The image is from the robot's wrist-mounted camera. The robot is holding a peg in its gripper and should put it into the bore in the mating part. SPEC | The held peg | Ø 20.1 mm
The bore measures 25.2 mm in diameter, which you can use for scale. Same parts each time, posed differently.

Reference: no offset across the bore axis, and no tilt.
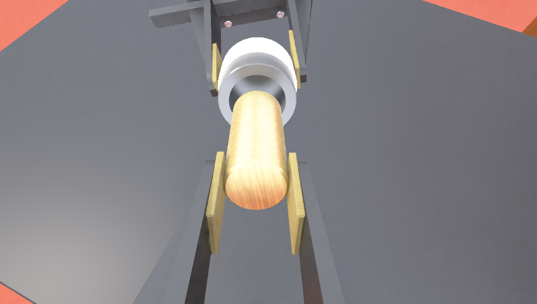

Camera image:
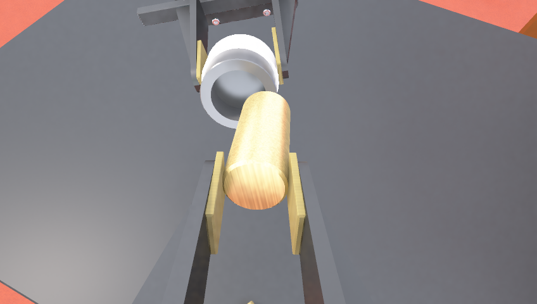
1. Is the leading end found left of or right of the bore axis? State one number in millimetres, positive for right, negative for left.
12.4
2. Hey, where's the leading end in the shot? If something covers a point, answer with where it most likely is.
(266, 112)
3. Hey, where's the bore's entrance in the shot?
(238, 96)
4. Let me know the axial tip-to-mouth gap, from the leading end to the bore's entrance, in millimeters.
14.0 mm

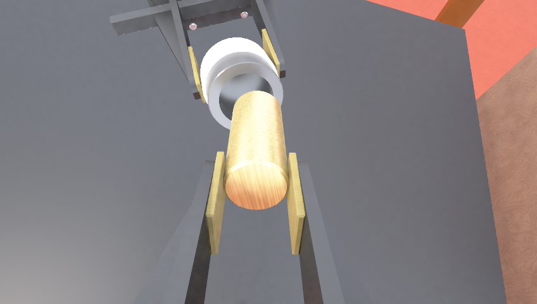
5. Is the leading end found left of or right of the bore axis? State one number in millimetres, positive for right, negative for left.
2.3
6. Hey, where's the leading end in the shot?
(257, 111)
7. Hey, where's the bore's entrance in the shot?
(246, 99)
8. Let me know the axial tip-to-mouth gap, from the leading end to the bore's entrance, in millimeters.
14.2 mm

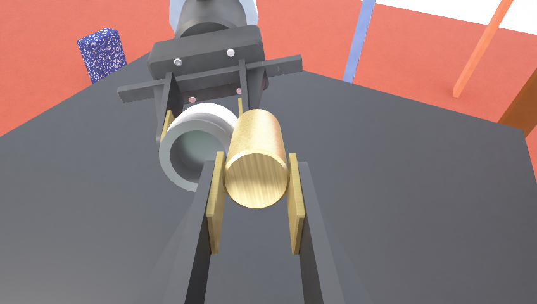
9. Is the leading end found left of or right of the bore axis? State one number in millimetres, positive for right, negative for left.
21.1
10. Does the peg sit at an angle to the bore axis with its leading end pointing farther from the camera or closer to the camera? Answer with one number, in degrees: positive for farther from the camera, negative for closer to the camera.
-3.4
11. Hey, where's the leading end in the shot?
(257, 131)
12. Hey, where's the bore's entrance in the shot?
(198, 157)
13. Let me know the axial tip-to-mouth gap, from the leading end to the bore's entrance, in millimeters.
0.7 mm

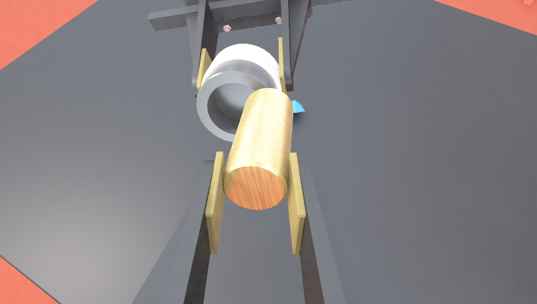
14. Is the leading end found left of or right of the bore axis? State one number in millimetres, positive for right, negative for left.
13.6
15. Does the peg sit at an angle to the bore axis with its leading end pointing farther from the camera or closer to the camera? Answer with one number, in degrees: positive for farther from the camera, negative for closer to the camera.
-3.0
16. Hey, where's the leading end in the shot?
(269, 109)
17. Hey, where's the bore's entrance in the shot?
(235, 110)
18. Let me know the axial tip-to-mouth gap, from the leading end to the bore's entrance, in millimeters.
3.6 mm

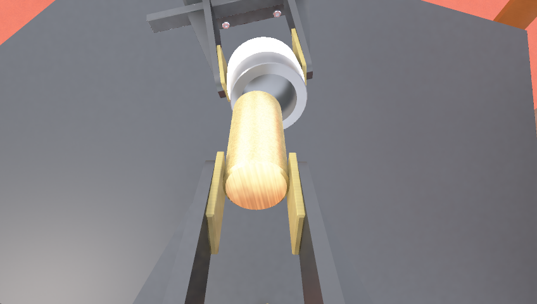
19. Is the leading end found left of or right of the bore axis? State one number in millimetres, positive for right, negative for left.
-6.0
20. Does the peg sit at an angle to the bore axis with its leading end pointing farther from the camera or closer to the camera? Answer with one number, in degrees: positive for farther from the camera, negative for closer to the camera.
0.7
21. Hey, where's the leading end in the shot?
(257, 111)
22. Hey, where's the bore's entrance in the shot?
(269, 100)
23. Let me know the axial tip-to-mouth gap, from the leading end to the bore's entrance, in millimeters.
10.8 mm

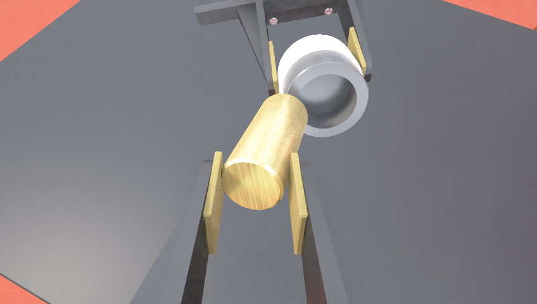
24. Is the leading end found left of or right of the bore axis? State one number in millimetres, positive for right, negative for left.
-18.1
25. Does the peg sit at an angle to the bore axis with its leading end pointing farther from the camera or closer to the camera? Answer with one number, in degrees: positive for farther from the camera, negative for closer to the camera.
5.8
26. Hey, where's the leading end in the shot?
(284, 115)
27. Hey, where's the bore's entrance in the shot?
(326, 102)
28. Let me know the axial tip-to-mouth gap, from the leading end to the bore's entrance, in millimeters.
2.7 mm

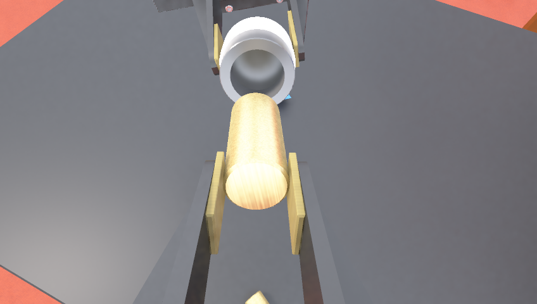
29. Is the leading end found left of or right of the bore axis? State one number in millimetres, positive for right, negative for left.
-0.5
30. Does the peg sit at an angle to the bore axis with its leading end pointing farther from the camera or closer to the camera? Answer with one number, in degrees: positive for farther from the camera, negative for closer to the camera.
1.6
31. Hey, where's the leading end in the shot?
(255, 114)
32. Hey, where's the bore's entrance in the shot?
(257, 76)
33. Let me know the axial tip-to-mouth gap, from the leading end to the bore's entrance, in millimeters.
21.3 mm
